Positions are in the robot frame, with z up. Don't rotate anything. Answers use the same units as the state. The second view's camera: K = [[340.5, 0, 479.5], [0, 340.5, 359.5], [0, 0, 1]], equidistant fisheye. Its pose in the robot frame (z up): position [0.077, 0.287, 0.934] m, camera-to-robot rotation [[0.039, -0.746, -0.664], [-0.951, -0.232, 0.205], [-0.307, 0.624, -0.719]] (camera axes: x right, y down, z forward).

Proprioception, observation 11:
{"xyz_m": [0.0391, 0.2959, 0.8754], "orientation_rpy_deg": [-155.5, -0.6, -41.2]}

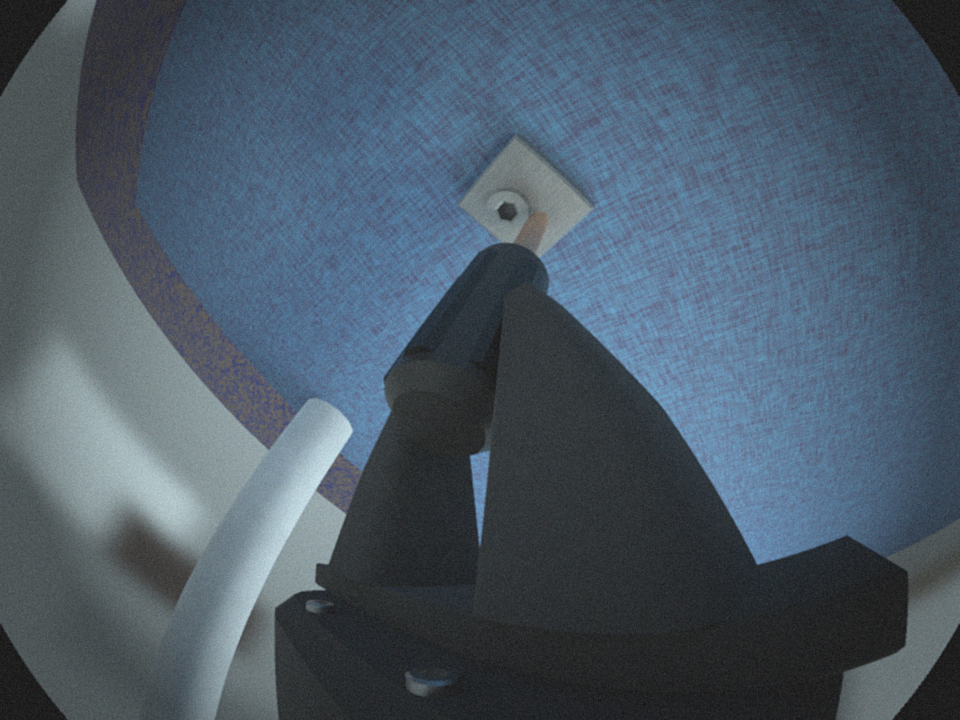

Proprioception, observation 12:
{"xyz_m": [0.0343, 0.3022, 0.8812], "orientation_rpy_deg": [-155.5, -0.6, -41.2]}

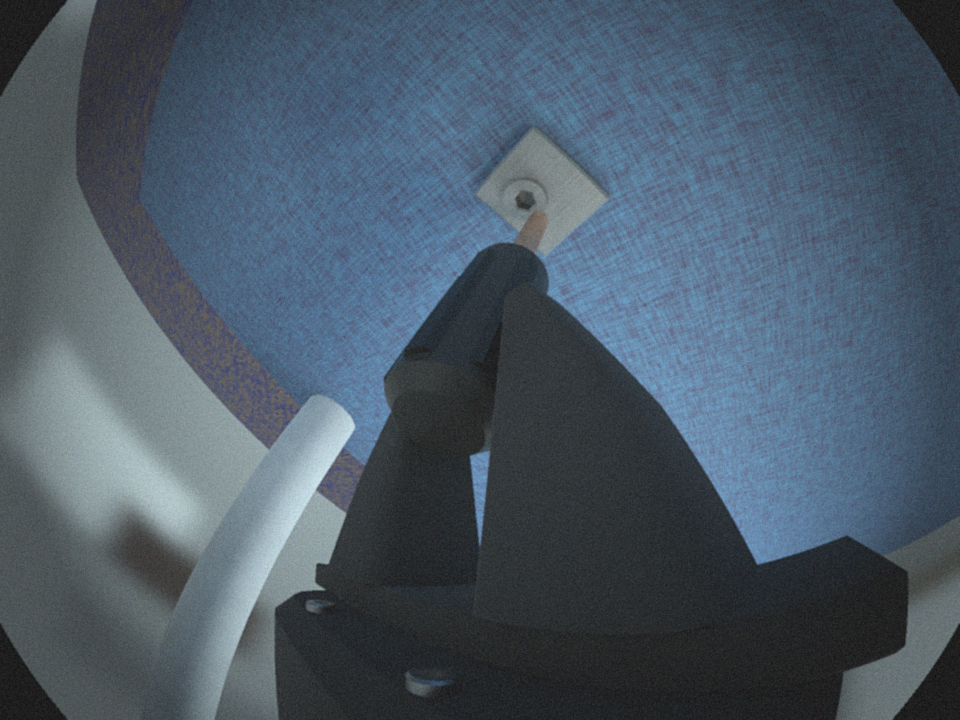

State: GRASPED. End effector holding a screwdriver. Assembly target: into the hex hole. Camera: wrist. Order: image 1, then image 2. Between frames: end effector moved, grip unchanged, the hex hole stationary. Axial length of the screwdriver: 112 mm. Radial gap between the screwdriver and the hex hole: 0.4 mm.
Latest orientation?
[-155.5, -0.6, -41.2]
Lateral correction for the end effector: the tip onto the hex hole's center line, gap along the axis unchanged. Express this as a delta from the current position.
[0.0053, 0.0081, 0.0000]
